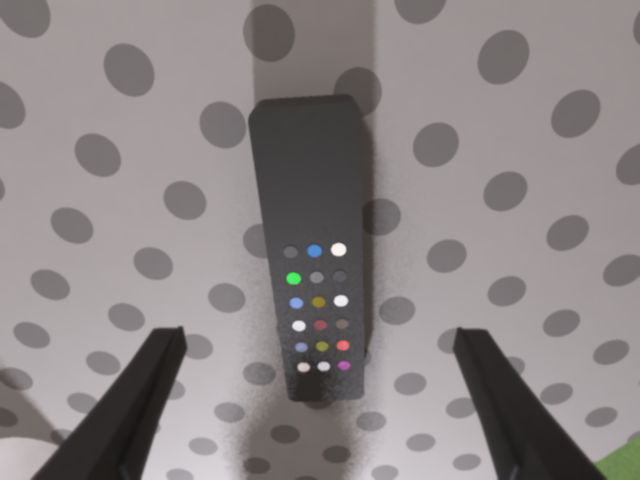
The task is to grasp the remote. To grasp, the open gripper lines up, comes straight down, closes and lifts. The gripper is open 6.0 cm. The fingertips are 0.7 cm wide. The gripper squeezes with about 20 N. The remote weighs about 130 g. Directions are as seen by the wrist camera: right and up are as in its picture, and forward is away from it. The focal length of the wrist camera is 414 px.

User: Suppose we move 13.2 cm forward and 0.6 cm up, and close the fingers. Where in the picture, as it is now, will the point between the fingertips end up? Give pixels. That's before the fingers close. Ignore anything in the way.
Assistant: [320, 269]

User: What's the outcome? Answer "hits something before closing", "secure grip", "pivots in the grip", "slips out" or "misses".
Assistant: secure grip

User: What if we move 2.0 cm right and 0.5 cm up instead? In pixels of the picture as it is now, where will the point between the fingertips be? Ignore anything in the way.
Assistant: [409, 315]

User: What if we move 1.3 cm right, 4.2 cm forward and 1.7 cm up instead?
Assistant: [360, 255]

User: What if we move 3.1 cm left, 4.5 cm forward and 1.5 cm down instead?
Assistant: [226, 351]

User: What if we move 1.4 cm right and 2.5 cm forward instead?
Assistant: [368, 316]

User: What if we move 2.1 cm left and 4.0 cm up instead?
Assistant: [224, 160]

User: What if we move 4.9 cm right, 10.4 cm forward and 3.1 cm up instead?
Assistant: [422, 220]

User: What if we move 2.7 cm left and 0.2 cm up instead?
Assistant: [198, 329]

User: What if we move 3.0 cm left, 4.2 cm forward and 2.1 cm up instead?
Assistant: [228, 242]
